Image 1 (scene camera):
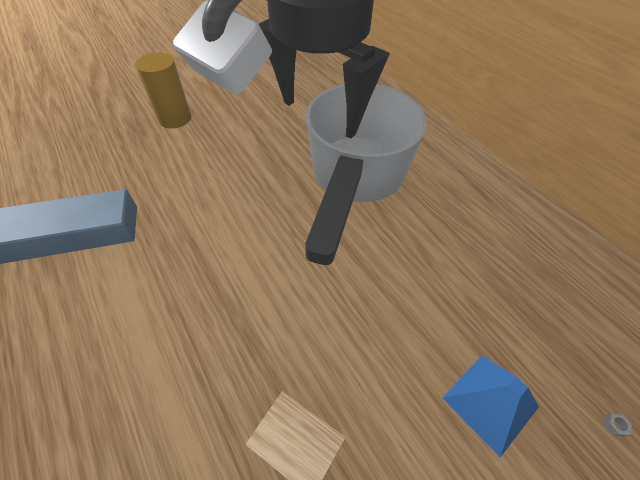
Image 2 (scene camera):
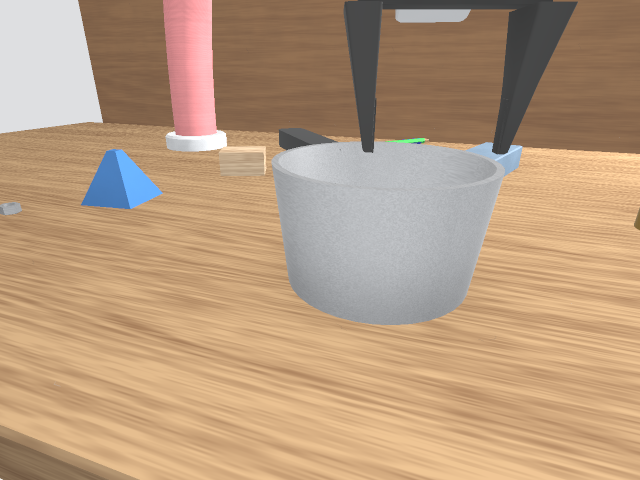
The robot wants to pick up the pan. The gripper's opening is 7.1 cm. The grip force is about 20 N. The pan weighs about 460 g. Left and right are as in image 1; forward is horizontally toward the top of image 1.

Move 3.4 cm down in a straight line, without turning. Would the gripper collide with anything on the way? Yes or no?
No
